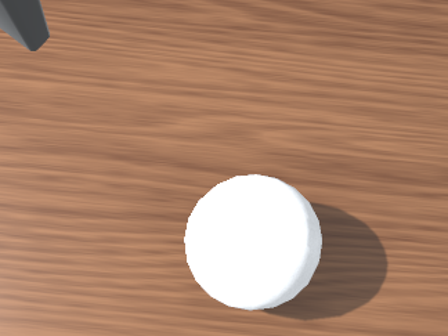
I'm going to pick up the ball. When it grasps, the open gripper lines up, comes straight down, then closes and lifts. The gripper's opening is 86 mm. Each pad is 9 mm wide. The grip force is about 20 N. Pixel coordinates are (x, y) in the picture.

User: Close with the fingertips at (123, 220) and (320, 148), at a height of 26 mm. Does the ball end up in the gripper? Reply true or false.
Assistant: false
